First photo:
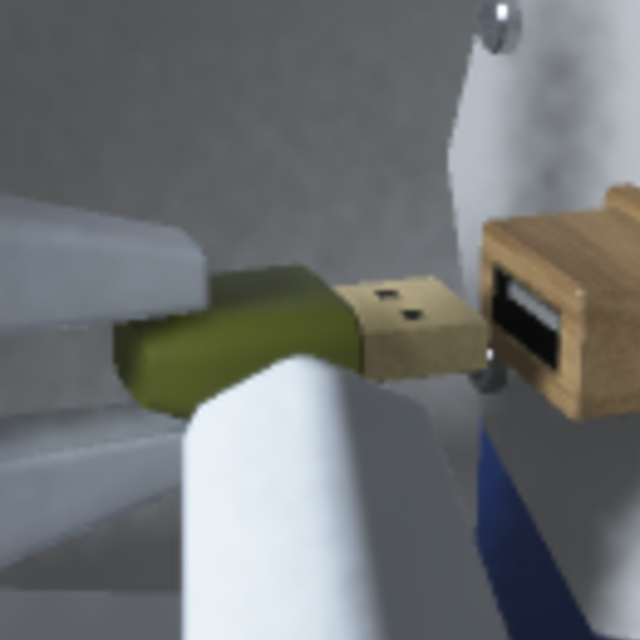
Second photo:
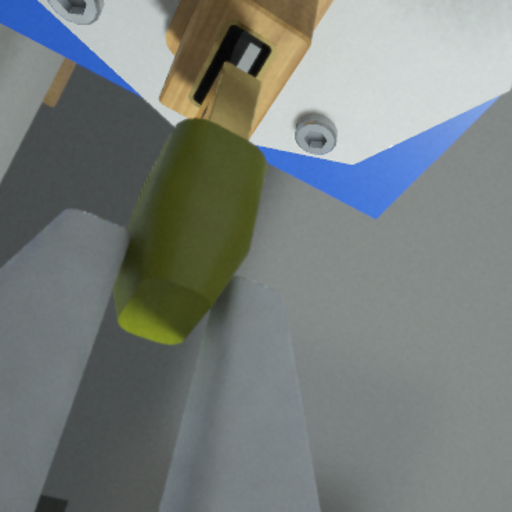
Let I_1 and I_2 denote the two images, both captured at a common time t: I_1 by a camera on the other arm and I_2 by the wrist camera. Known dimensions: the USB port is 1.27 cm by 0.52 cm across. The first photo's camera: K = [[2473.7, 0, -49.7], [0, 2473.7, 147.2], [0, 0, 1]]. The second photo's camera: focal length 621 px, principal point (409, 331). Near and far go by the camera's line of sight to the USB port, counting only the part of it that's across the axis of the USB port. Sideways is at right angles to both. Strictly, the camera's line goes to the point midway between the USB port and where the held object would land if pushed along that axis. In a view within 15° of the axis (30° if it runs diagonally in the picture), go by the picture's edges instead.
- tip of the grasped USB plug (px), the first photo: (461, 322)
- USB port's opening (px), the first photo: (525, 317)
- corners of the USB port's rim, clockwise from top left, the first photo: (495, 266), (559, 314), (557, 372), (493, 321)
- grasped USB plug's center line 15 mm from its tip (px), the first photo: (296, 340)
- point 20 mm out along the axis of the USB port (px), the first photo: (307, 342)
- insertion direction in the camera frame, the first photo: [0.98, -0.09, 0.20]
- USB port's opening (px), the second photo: (231, 74)
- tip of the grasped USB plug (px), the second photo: (224, 107)
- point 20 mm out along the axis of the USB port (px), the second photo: (197, 190)
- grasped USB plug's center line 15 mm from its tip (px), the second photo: (197, 198)
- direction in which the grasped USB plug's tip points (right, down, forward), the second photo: [0.02, -0.83, 0.56]
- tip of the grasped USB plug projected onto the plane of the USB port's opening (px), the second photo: (233, 76)
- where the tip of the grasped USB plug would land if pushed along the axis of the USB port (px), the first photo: (526, 315)

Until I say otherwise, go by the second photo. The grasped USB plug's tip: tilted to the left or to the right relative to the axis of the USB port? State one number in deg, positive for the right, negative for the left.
0

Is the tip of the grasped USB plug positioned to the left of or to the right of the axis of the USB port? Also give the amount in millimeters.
0 mm

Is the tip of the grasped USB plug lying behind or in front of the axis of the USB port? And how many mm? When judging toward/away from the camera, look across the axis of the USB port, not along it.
0 mm

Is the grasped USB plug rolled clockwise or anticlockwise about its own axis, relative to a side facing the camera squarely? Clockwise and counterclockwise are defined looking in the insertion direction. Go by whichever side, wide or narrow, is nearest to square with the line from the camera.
clockwise
